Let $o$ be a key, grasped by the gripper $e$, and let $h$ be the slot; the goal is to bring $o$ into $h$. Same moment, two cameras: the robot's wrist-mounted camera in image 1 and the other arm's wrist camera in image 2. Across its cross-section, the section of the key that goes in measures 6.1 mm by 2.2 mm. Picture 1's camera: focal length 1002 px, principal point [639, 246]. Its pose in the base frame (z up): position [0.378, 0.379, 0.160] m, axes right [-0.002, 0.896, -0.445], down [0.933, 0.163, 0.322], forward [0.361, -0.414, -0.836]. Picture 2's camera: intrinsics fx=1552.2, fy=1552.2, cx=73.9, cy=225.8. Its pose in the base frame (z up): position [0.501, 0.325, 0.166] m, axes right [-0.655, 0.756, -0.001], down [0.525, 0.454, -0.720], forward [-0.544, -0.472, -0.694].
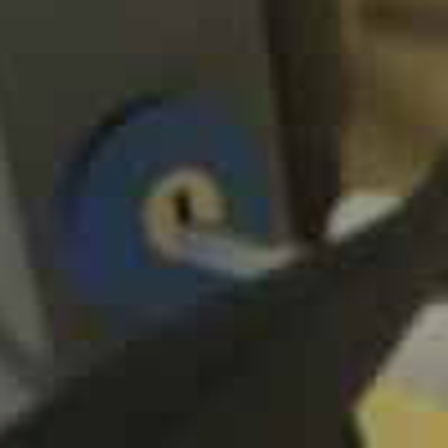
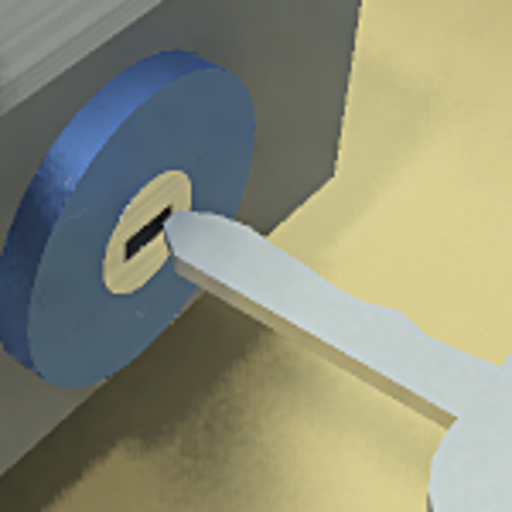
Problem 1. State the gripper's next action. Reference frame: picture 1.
Turn the key 7° clockwise, as seen from its rear end. Move the key 3 mm toward the top of the picture and 3 mm away from the viewer. Then guide it straight in.
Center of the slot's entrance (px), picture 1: [184, 213]
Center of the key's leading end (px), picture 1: [179, 235]
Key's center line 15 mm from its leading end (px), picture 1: [260, 256]
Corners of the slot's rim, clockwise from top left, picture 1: [171, 193], [188, 188], [196, 233], [180, 239]
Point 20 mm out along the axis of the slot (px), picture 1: [294, 237]
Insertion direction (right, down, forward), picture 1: [-0.90, -0.16, 0.41]
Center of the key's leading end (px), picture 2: [170, 225]
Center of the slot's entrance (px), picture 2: [148, 232]
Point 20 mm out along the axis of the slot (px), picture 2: [340, 345]
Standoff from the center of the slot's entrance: 3 mm
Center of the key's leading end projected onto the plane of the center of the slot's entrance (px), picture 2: [140, 207]
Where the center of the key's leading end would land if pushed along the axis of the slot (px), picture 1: [161, 231]

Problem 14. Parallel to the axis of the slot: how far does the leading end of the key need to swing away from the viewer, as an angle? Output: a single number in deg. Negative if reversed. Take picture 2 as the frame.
-2

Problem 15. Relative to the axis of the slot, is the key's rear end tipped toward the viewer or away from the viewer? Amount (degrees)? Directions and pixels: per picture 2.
Toward, 2°
